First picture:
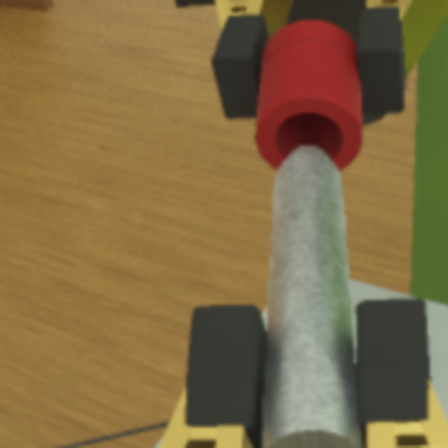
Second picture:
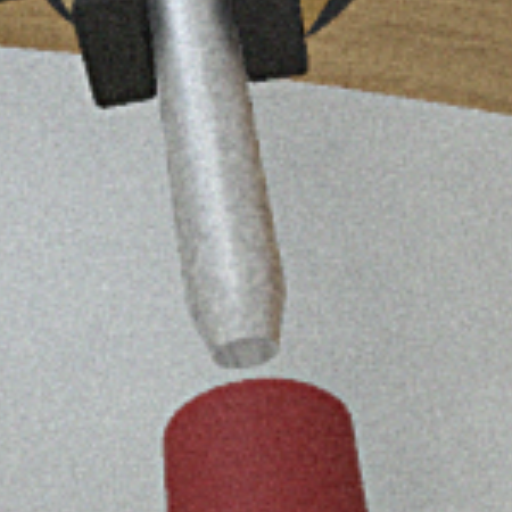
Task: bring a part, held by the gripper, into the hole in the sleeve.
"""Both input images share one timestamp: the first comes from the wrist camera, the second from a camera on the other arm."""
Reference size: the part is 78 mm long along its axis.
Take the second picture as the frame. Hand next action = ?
Swing the part's tail end 3.5° right and 11.5° away from the camera, pivoting on its tip. Shift the part 3 mm away from the camera. Then slide it straight in.
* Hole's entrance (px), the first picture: (308,140)
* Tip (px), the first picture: (307,163)
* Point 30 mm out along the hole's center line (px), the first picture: (306,242)
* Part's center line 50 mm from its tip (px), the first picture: (309,325)
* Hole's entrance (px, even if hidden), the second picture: (257,434)
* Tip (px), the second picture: (245,353)
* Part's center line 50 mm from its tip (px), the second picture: (198,57)
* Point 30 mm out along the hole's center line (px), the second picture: (239,254)
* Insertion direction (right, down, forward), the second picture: [0.15, 0.81, -0.57]
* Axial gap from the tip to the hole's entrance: 11 mm
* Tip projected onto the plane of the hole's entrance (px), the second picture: (252,422)
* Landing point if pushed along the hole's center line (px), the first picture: (308,130)
